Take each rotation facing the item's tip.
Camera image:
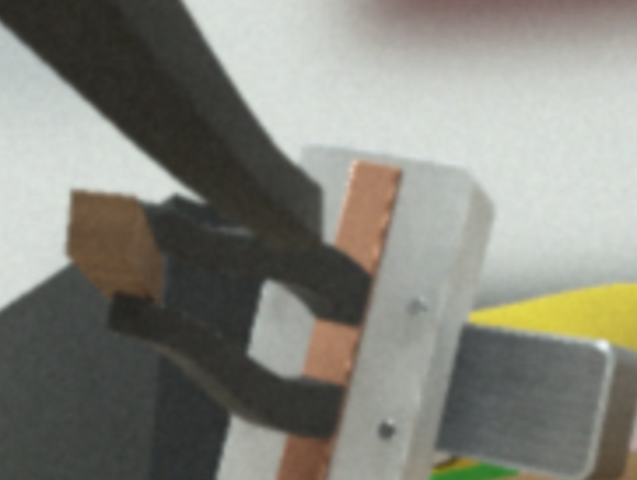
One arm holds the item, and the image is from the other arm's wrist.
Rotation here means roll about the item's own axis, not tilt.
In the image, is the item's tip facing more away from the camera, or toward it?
Toward

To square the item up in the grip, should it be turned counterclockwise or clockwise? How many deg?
Clockwise, 8°

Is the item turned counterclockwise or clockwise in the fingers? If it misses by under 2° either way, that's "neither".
Counterclockwise
